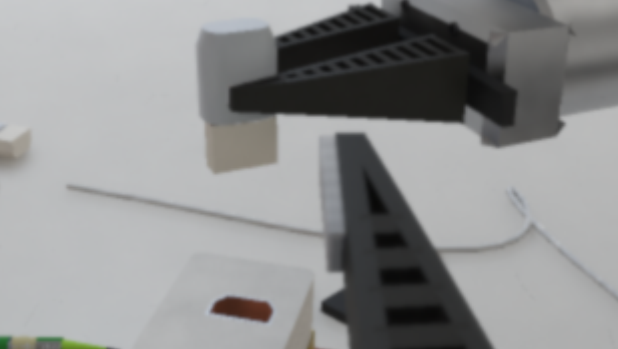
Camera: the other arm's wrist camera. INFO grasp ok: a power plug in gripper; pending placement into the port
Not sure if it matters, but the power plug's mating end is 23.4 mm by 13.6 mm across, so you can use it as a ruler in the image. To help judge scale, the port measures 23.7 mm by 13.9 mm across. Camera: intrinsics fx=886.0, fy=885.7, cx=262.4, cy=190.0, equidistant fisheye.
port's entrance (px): (243, 308)
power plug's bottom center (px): (239, 161)
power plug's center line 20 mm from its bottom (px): (237, 108)
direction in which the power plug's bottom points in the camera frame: [0.02, 0.90, 0.43]
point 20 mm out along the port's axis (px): (242, 264)
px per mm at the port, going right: 2.6
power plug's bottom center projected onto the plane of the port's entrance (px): (240, 307)
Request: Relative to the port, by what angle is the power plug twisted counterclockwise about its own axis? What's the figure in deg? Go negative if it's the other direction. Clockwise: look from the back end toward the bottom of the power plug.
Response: 37
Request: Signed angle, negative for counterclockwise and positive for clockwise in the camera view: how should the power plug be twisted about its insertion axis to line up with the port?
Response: 37°
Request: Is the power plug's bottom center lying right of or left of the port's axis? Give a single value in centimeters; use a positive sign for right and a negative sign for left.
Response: -0.1
